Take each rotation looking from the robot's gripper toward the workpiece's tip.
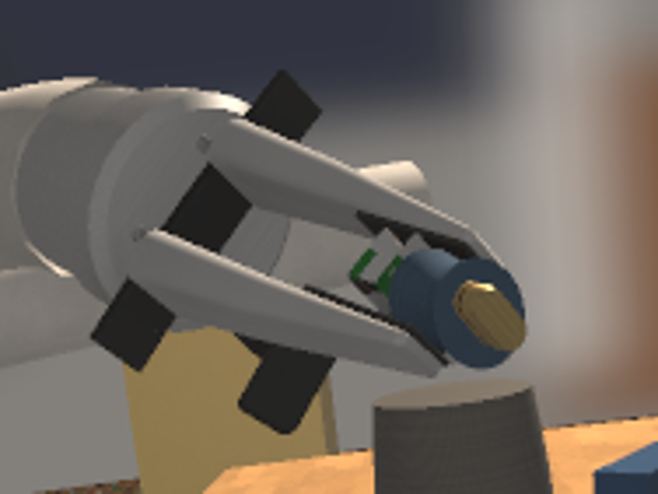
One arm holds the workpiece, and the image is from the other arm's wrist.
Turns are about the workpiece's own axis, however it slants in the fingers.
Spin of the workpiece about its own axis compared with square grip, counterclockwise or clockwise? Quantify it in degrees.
counterclockwise, 5°
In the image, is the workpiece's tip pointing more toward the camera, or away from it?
toward
